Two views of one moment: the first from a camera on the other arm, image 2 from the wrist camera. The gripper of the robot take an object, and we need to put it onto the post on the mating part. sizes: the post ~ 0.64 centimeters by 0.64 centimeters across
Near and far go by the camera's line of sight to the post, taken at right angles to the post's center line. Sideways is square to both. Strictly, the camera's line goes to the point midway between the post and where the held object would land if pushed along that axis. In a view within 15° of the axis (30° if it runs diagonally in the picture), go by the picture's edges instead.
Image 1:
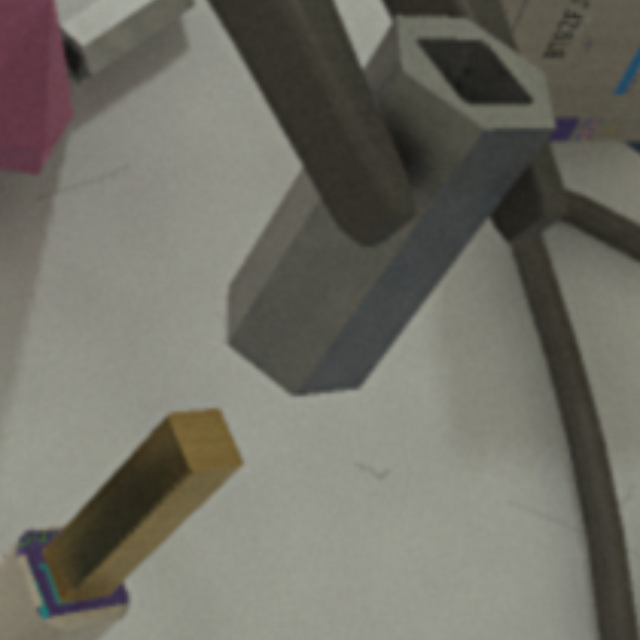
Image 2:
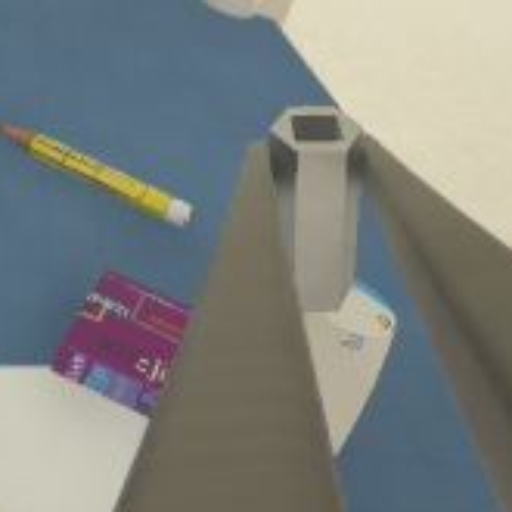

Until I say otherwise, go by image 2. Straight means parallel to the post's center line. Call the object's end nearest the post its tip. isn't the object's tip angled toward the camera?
no
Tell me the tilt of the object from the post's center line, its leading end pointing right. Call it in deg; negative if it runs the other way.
-3
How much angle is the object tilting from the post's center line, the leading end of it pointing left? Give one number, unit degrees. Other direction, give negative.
+3
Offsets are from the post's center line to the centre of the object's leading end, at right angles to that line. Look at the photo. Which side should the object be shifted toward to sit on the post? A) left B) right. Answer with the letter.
A
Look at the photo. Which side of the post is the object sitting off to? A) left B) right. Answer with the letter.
B
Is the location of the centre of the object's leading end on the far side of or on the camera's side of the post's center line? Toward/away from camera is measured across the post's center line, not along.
far side
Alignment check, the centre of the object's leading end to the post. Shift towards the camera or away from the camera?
towards
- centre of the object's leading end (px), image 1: [291, 340]
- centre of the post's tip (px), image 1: [206, 439]
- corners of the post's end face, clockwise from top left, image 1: [166, 412], [219, 407], [245, 465], [191, 472]
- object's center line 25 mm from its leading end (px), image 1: [451, 105]
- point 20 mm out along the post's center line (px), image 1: [322, 320]
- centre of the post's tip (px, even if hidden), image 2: [270, 430]
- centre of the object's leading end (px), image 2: [310, 286]
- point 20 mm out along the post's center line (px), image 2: [265, 320]
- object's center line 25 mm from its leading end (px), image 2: [315, 147]
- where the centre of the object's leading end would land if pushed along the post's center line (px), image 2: [313, 410]
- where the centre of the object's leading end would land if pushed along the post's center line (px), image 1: [156, 479]
